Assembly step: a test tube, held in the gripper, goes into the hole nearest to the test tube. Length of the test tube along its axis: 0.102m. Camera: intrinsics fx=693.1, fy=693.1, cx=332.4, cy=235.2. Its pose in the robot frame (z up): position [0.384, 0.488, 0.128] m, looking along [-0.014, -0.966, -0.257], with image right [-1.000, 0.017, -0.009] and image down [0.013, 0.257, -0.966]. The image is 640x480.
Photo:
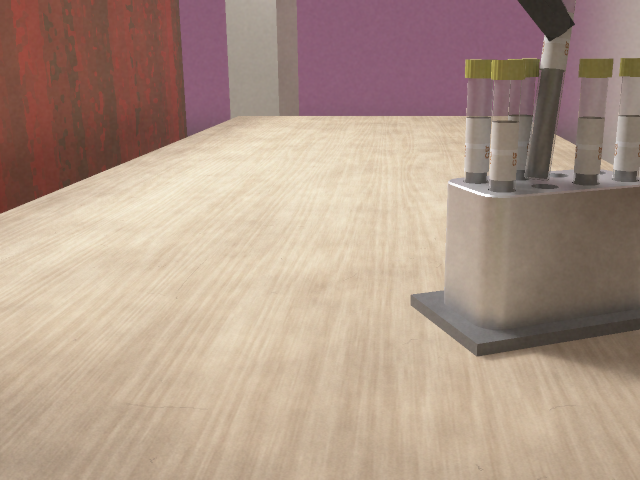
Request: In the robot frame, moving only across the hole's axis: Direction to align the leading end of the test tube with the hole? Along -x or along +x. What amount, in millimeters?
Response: 1.6 mm -x
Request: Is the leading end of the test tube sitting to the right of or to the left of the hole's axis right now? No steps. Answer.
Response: left
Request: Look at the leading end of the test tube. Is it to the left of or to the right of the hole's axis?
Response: left
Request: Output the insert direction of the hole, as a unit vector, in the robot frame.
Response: [0.00, 0.00, -1.00]
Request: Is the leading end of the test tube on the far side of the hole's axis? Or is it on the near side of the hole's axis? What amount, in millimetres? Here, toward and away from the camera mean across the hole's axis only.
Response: Can't tell exactly from this view: somewhere between 1.0 mm to the far side and 12.0 mm to the far side. I'd look again from closer, or from another side.
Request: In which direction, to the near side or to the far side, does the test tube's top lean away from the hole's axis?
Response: far side
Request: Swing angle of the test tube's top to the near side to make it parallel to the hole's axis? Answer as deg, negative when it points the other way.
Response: 9
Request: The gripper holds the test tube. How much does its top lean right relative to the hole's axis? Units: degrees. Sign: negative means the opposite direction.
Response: 4
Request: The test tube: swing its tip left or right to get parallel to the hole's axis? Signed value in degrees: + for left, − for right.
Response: -4
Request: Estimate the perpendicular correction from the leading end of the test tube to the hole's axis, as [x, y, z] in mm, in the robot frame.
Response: [-1.6, 7.7, 0.0]
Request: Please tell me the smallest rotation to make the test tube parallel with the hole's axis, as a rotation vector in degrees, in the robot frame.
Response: [-7, 7, 0]
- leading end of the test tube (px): (536, 179)
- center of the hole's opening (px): (544, 186)
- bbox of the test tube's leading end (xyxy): [525, 178, 547, 180]
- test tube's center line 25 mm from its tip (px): (544, 125)
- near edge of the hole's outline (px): (544, 188)
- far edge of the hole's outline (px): (544, 184)
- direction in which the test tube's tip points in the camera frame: [-0.11, 0.99, 0.13]
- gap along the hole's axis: 1.8 mm
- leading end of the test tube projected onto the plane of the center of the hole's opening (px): (536, 183)
